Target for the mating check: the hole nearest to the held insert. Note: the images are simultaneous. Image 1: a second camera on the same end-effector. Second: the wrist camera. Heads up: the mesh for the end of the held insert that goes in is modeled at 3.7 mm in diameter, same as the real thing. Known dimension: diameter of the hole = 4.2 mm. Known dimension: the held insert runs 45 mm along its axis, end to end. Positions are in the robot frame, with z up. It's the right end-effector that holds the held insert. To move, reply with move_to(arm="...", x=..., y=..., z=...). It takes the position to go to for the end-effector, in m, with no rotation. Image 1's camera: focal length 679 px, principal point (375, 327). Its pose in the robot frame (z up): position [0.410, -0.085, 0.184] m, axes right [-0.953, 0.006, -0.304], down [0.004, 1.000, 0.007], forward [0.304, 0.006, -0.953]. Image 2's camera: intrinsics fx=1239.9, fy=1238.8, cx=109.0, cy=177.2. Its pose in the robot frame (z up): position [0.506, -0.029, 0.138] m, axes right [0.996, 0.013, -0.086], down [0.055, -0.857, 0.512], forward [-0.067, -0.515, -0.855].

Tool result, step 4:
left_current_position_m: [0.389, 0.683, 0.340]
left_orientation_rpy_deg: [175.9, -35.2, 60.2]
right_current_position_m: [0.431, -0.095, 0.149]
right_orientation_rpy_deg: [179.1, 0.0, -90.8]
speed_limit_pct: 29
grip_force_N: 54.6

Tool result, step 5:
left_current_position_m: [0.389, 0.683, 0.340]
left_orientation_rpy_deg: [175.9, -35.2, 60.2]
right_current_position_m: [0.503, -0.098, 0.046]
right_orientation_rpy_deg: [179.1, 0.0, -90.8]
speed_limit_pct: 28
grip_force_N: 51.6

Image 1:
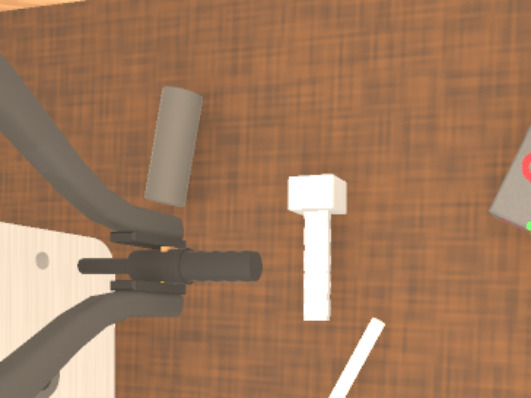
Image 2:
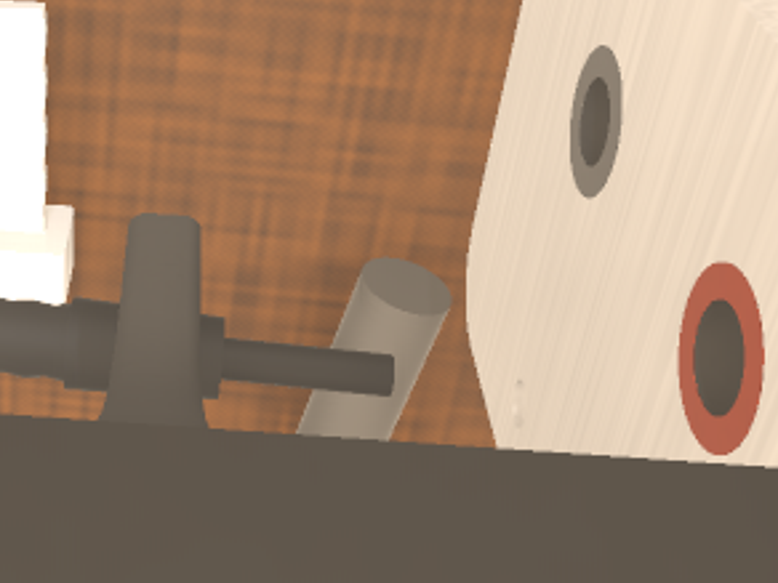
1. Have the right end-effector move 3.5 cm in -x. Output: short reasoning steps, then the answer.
Now at [0.503, -0.098, 0.046]
Move by [-0.035, 0.000, 0.000]
x: 0.503 - 0.035 = 0.468
y: -0.098 + 0.000 = -0.098
z: 0.046 + 0.000 = 0.046
=> move_to(arm="right", x=0.468, y=-0.098, z=0.046)
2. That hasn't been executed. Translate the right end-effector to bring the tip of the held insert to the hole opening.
move_to(arm="right", x=0.514, y=-0.100, z=0.047)
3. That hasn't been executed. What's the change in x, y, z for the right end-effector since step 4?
[0.072, -0.003, -0.103]
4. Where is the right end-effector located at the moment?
[0.503, -0.098, 0.046]
